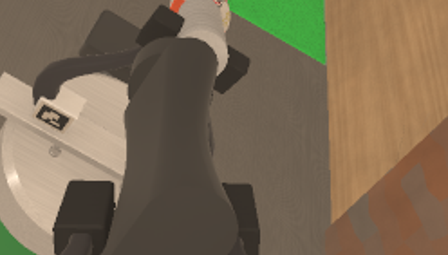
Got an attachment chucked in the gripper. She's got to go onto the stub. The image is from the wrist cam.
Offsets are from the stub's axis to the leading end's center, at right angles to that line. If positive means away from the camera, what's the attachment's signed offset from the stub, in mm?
+6 mm
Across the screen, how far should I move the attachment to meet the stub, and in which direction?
9 mm to the right
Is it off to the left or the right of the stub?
left
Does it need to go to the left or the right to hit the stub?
right
